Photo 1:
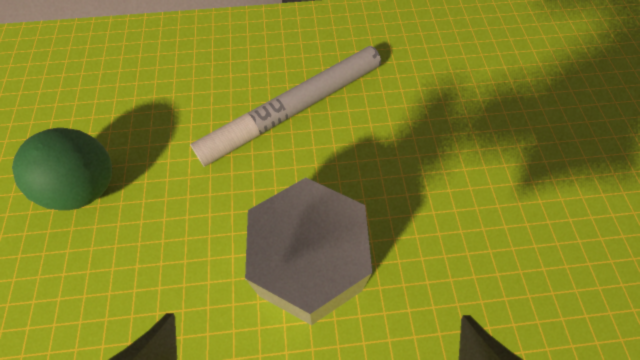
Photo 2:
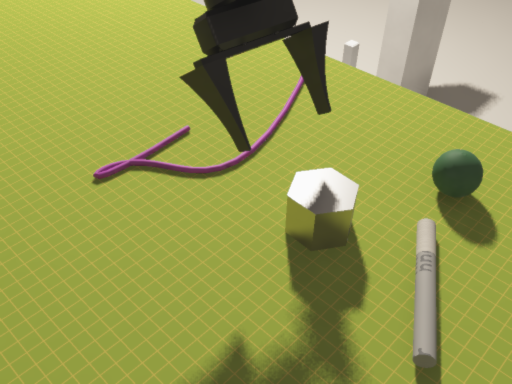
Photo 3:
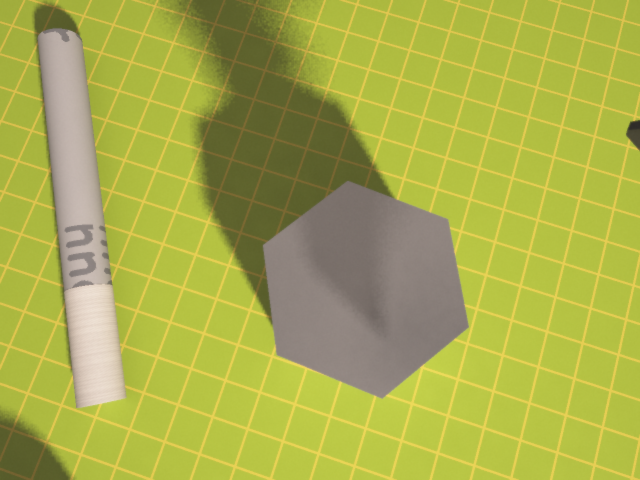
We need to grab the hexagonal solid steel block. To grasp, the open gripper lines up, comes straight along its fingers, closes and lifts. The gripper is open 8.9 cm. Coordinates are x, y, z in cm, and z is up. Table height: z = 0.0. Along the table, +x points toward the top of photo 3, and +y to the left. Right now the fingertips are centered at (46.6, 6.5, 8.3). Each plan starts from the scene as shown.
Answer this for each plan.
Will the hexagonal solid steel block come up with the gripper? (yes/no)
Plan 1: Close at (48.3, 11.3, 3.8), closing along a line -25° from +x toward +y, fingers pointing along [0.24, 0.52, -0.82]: yes
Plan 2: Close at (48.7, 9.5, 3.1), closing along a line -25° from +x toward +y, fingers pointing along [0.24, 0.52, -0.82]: yes
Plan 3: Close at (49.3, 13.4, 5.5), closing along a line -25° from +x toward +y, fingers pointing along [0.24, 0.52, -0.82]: no
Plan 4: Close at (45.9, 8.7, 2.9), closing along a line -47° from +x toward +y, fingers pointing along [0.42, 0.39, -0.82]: no
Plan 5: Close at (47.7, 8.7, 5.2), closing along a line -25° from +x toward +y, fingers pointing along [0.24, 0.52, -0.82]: no
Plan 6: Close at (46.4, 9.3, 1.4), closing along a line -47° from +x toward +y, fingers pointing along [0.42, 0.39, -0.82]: no
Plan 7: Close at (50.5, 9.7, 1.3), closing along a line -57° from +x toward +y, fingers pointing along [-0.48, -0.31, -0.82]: no
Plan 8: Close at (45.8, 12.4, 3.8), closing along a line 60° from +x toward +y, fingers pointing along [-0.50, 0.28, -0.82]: no
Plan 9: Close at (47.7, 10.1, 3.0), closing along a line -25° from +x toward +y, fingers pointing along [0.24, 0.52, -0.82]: yes
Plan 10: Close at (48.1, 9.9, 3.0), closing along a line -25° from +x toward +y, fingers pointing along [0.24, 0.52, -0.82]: yes
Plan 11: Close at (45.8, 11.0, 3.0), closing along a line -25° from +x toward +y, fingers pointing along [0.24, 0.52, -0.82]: no
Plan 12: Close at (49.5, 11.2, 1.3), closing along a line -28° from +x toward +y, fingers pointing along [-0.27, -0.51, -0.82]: yes
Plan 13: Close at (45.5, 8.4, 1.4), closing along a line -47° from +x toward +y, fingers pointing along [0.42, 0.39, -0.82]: no
